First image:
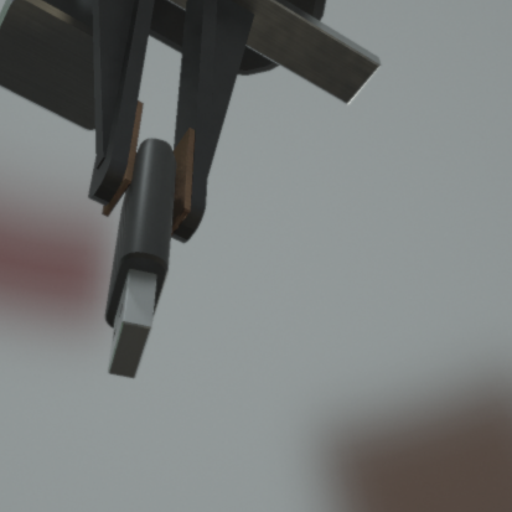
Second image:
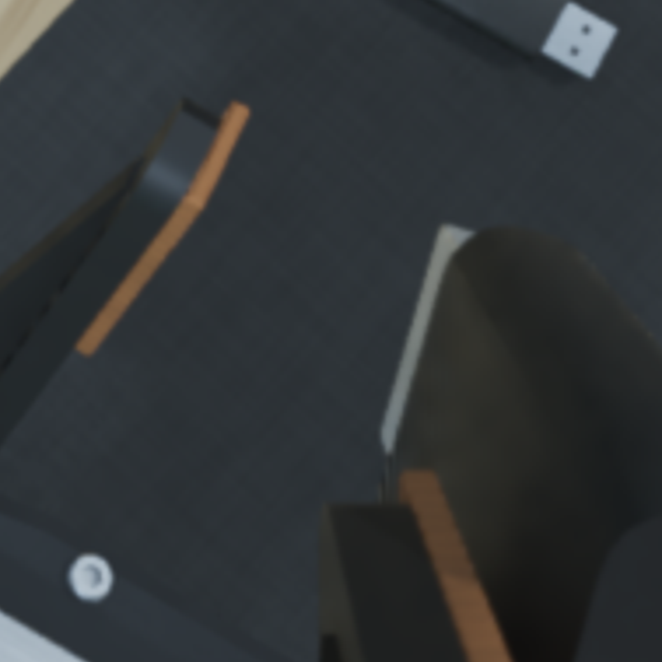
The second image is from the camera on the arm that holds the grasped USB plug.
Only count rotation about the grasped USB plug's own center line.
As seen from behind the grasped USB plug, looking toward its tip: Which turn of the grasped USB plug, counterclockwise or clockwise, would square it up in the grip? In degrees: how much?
16° counterclockwise

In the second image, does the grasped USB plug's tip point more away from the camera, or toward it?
Away
